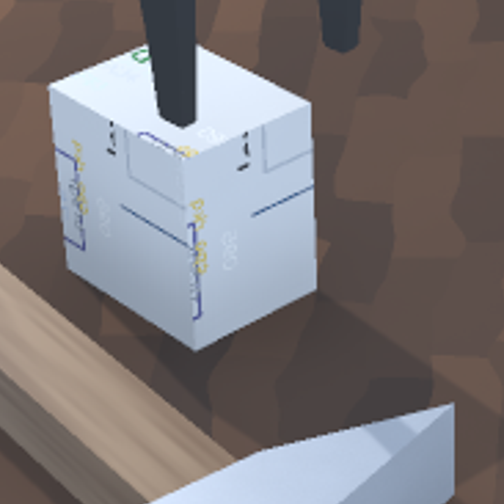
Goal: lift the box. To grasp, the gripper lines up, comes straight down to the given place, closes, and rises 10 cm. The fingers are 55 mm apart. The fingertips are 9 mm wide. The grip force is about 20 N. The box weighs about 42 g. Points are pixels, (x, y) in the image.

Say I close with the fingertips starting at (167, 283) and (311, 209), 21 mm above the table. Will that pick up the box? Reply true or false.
true
